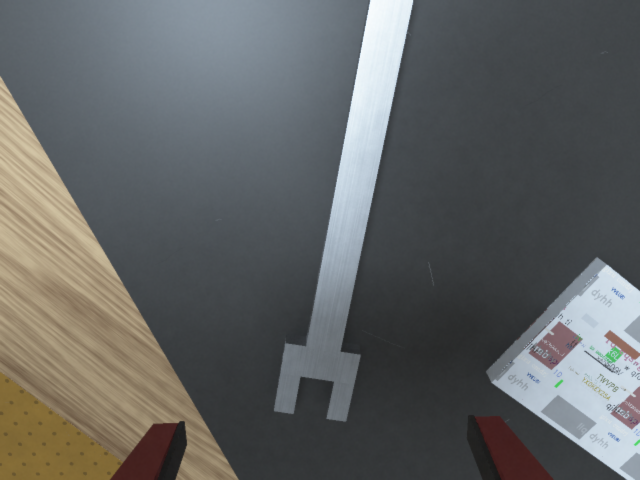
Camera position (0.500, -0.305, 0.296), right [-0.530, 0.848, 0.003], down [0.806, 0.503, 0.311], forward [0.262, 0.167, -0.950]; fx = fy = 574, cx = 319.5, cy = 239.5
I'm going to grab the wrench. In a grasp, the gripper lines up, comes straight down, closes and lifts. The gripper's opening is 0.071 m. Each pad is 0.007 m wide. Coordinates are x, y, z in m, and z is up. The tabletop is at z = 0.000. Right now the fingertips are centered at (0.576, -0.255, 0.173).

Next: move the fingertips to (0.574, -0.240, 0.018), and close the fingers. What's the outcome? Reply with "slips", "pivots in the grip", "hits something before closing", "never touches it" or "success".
never touches it
